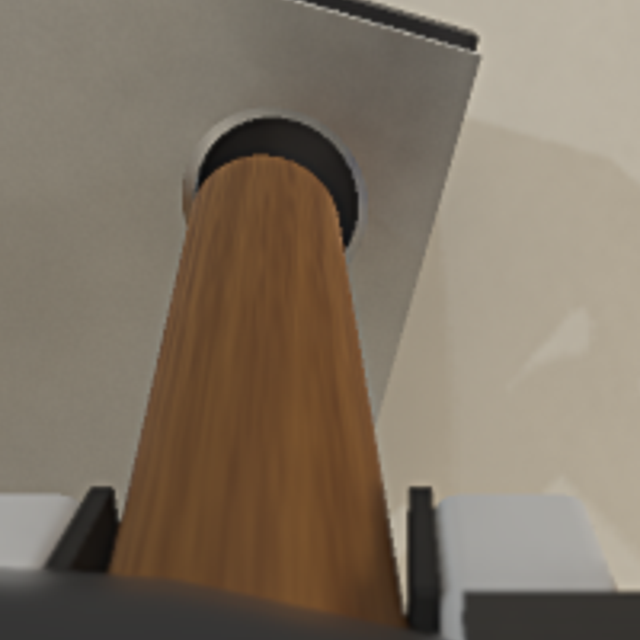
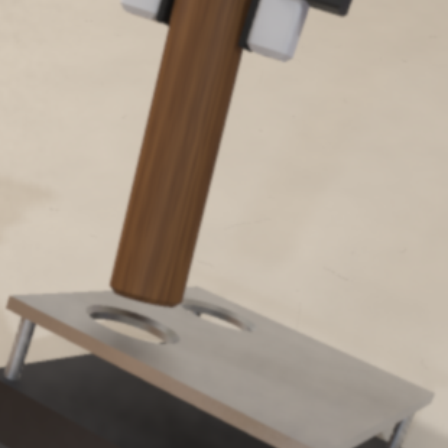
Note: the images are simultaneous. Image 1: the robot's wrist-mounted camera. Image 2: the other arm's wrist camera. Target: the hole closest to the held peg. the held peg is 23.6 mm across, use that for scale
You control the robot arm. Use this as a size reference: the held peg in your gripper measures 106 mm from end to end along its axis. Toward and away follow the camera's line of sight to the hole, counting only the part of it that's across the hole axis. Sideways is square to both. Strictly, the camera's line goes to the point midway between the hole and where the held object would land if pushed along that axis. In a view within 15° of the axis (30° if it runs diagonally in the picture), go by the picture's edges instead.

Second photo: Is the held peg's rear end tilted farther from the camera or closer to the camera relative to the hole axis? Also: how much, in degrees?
farther, 6.6°

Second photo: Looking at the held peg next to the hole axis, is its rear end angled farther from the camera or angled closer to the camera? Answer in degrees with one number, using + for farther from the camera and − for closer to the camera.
6.6

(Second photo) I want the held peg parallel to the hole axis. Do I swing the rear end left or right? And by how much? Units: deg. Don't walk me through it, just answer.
right, 5.4°

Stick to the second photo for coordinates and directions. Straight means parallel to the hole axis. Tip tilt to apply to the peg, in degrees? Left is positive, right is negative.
+5.4°

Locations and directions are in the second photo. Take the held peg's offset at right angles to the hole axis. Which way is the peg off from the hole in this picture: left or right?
right

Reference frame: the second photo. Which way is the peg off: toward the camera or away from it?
Away from the camera, 1.1 mm.

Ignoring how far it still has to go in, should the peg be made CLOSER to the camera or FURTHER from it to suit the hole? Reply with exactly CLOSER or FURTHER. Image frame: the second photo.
CLOSER

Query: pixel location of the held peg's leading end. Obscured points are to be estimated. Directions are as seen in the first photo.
(265, 227)

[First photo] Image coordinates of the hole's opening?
(275, 207)

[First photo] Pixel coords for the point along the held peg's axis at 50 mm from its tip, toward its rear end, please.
(261, 376)

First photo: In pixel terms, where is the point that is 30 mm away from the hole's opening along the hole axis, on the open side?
(248, 257)

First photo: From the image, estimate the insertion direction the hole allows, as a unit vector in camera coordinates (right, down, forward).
[0.02, -0.50, 0.87]

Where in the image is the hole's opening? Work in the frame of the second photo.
(133, 324)

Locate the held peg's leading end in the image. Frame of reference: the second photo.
(144, 299)

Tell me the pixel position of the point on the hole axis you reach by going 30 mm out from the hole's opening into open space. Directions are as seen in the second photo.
(163, 234)

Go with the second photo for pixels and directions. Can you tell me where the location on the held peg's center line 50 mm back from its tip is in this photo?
(181, 142)

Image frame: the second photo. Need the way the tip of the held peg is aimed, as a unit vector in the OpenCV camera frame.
[-0.23, 0.96, 0.13]

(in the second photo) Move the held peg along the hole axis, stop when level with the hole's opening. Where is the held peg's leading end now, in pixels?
(136, 324)

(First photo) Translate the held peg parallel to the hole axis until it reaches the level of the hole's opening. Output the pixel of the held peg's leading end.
(272, 214)

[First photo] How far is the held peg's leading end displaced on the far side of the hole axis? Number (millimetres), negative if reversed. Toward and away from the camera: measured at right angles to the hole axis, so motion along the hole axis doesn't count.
1.4

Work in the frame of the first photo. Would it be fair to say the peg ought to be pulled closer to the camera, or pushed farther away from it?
pulled

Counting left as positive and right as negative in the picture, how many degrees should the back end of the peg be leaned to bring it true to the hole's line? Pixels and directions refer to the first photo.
8.5°

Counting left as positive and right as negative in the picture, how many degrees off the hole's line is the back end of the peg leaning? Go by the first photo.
-8.5°
